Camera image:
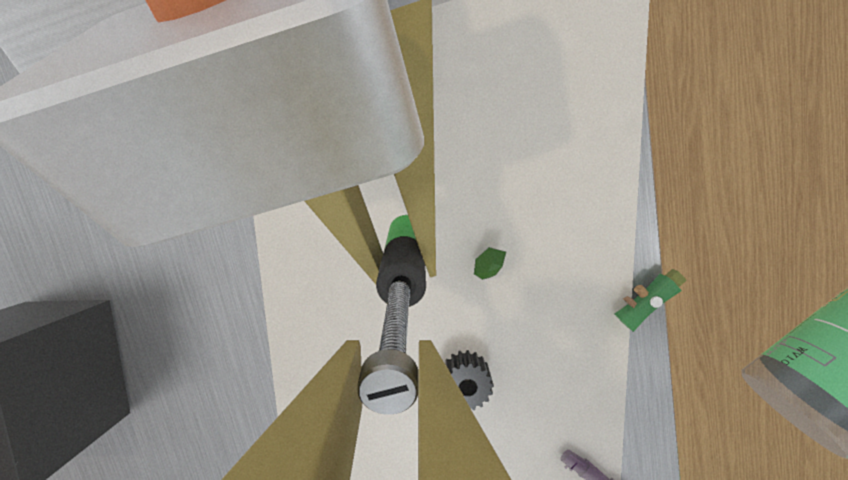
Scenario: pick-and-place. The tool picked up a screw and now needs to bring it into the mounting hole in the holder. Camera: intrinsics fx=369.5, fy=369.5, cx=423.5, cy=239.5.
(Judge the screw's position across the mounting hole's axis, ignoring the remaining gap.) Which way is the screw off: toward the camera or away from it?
Toward the camera, 3.6 mm.
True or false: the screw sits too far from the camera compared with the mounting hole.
False
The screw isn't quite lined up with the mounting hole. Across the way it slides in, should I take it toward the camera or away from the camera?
away
